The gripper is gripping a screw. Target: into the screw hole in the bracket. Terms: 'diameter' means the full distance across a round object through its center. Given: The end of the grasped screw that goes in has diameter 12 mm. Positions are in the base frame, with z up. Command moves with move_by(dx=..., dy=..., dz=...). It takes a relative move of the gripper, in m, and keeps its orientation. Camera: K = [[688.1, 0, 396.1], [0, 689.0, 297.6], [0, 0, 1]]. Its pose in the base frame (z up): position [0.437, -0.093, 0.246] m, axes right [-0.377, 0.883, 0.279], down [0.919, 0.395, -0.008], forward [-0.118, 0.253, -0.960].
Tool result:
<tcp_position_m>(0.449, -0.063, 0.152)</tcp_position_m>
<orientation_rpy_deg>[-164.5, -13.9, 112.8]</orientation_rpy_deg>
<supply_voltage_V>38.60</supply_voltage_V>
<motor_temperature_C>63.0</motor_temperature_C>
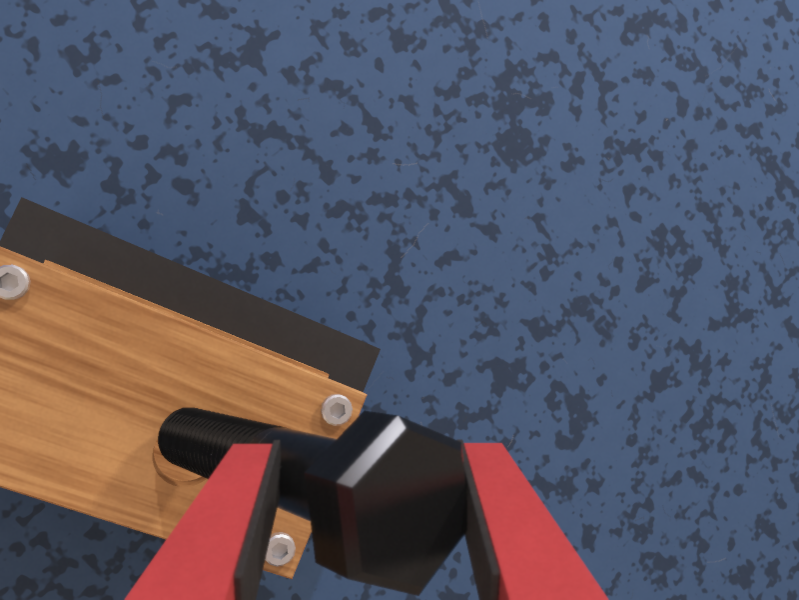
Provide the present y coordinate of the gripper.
-0.063 m
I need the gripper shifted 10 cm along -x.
move_by(dx=-0.100, dy=0.000, dz=0.000)
